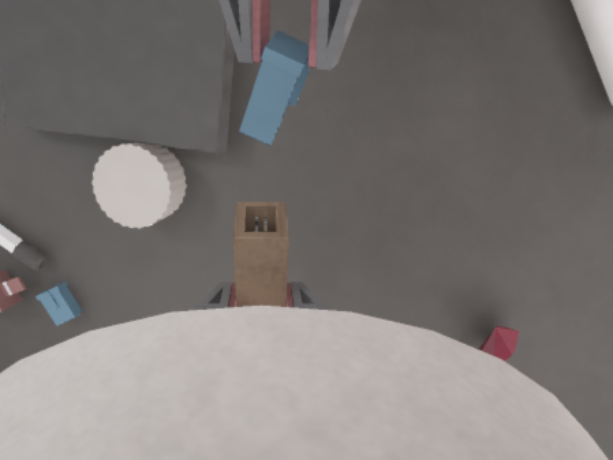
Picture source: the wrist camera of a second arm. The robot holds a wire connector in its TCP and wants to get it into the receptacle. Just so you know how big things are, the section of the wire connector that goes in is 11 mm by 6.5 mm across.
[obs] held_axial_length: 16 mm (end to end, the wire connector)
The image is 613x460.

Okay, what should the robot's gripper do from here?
Swing the wire connector's back end 20° to the left and 6° further from the camera, pivoting on its leading end. Twist it 11° anticlockwise, as seen from its back end. Shift the wire connector 2 mm nearer to the camera. Then slide it straight in.

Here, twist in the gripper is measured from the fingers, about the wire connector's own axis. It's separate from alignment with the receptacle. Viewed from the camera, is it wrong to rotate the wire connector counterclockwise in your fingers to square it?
Yes

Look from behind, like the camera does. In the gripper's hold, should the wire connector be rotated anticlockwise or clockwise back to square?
It should be rotated clockwise by 9 degrees.

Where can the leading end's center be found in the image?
(260, 128)

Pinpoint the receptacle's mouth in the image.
(261, 218)

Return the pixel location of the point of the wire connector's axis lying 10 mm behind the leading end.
(278, 79)

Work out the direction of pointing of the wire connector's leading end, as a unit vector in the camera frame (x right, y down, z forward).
[-0.34, 0.66, 0.67]

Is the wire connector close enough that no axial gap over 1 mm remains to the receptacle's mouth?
no

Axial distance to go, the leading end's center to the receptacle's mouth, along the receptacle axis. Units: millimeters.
19 mm

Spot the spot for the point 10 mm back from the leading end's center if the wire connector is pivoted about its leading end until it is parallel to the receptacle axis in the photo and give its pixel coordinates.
(260, 73)

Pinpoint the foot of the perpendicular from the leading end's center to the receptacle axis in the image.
(260, 131)

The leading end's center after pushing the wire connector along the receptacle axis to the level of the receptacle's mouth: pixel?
(260, 214)
